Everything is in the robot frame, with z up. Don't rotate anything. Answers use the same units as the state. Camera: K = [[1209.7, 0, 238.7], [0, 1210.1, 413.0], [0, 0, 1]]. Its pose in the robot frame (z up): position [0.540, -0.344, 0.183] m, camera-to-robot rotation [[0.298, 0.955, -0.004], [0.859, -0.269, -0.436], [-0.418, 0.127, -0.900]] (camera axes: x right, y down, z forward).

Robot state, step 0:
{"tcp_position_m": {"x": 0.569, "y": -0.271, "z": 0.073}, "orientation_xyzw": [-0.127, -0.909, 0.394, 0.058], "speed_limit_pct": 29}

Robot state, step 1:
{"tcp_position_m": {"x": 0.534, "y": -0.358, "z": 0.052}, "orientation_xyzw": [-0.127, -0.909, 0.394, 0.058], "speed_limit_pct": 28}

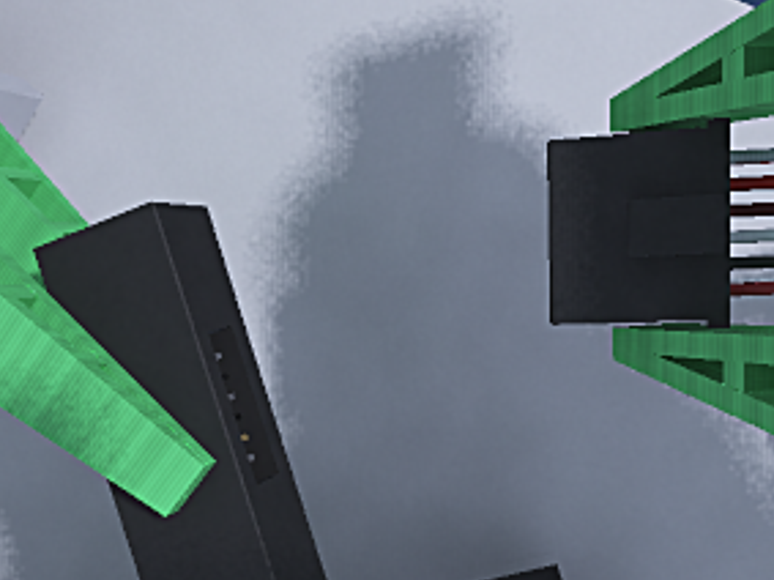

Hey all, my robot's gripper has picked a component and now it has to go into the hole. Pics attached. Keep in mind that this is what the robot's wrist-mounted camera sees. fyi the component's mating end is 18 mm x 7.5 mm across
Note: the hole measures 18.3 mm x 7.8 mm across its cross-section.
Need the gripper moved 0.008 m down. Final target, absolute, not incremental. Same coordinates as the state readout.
{"x": 0.534, "y": -0.358, "z": 0.044}

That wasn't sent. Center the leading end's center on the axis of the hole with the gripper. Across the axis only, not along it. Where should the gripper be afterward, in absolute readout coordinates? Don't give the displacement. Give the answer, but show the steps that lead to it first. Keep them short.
Now at {"x": 0.534, "y": -0.358, "z": 0.052}
Move by {"x": 0.007, "y": 0.000, "z": -0.003}
x: 0.534 + 0.007 = 0.541
y: -0.358 + 0.000 = -0.358
z: 0.052 - 0.003 = 0.049
So: {"x": 0.541, "y": -0.358, "z": 0.049}

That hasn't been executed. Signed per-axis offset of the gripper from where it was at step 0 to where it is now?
{"x": -0.035, "y": -0.087, "z": -0.021}
